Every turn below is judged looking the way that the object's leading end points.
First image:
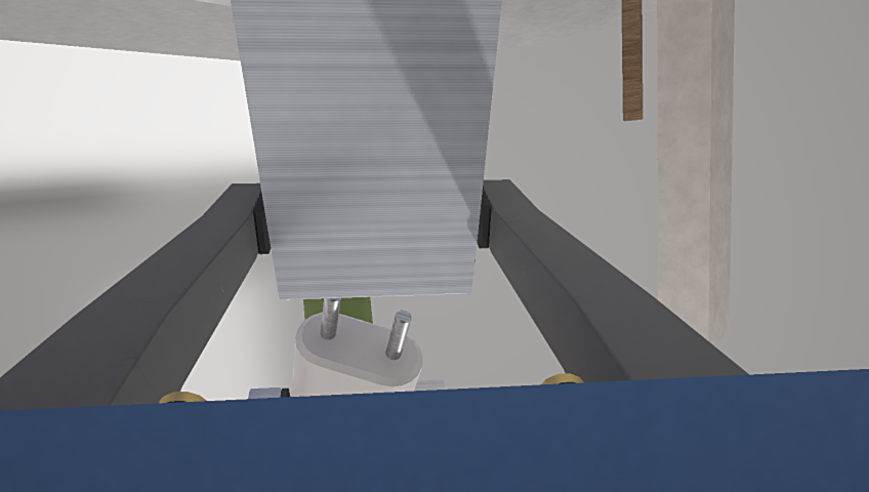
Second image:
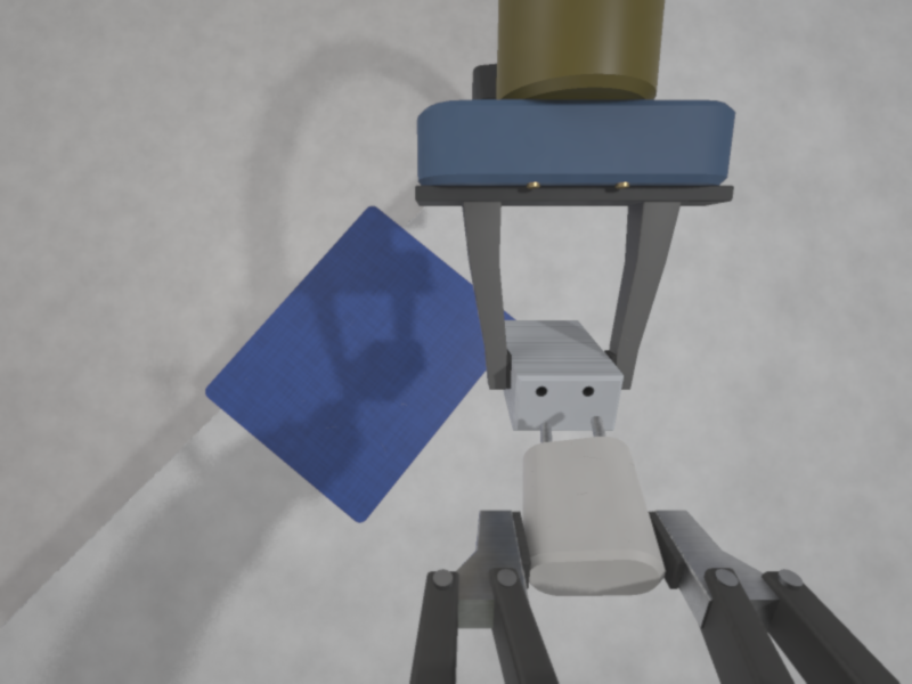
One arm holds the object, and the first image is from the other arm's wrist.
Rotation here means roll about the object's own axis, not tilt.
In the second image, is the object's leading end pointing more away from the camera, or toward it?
Away
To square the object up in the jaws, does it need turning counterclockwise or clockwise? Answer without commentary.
Clockwise
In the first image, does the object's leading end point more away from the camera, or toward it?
Toward
